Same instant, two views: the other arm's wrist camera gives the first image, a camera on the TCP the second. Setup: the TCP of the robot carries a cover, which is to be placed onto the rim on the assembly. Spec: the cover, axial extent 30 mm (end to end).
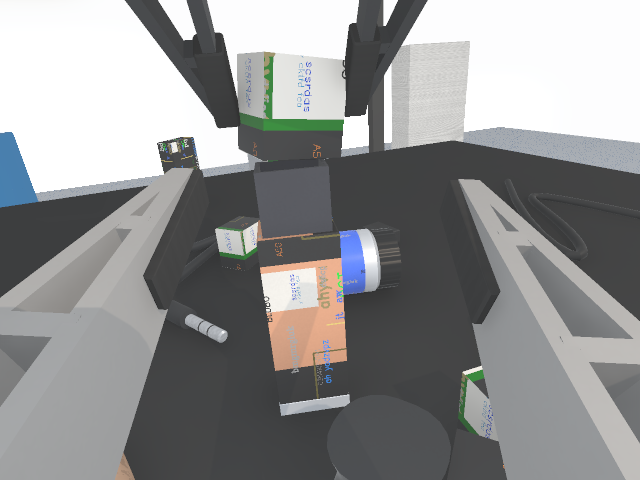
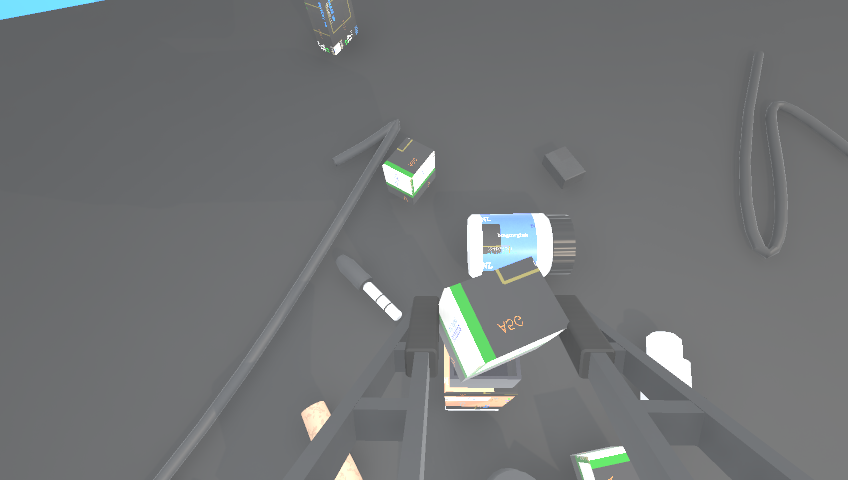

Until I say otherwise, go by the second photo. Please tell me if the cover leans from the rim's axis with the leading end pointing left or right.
left

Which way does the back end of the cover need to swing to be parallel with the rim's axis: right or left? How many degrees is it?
left, 8°

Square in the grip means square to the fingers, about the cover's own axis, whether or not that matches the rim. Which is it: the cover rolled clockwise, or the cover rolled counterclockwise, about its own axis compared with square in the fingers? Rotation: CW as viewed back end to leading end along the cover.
counterclockwise

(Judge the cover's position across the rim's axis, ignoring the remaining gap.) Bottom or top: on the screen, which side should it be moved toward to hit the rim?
bottom

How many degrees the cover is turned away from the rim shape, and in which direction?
24° counterclockwise

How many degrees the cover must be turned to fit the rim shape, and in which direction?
24° clockwise
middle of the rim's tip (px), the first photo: [289, 164]
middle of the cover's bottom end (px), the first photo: [288, 153]
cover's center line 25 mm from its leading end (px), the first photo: [291, 74]
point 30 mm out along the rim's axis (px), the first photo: [279, 64]
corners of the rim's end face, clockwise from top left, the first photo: [255, 162], [321, 155], [328, 166], [253, 173]
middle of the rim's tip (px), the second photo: [483, 352]
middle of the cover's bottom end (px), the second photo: [484, 334]
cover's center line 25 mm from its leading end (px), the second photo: [502, 312]
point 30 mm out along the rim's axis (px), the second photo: [492, 328]
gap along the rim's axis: 0.24 cm
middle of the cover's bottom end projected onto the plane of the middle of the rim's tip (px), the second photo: [483, 336]
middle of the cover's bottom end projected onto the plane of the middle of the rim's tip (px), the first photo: [289, 160]
